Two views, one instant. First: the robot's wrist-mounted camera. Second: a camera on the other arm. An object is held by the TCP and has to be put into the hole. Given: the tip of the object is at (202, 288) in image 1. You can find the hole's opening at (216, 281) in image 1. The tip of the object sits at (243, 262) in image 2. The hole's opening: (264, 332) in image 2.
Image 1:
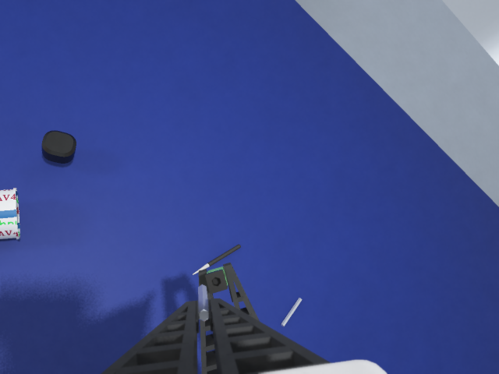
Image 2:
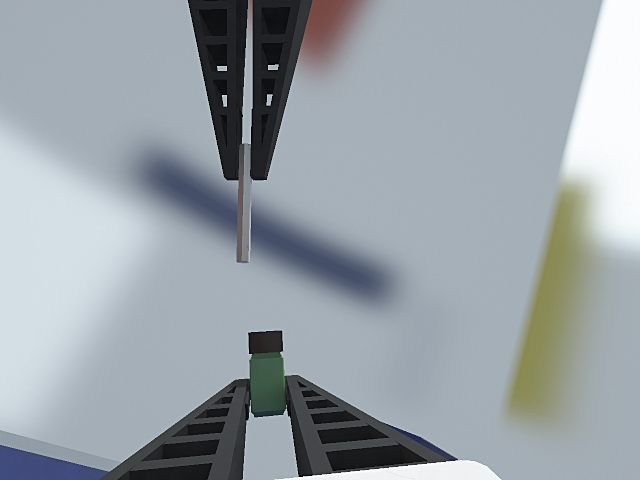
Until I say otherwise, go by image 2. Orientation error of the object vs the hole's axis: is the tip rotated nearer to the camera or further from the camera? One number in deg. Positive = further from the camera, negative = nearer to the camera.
+7

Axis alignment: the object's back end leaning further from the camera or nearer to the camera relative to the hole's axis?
Nearer
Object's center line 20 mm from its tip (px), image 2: (244, 211)
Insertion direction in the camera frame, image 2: [0.07, 0.97, -0.22]
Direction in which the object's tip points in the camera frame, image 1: [-0.15, 0.02, 0.99]

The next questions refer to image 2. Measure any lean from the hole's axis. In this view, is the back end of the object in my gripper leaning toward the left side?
No

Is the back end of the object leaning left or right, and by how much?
Right, 3°
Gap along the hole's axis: 26.8 mm
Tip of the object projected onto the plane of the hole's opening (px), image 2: (245, 333)
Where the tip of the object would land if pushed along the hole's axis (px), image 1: (205, 282)

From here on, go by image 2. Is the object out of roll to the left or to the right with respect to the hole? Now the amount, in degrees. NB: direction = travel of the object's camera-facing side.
Unclear from this view: probably between 19° left and 10° right. I'd look again from closer, or from another side.

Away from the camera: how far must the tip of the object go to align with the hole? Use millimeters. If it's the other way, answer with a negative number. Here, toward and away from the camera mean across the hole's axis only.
-1.4

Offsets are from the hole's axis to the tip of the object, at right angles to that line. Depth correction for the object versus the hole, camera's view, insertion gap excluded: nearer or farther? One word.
nearer
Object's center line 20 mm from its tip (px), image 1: (202, 298)
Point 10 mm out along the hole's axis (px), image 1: (215, 284)
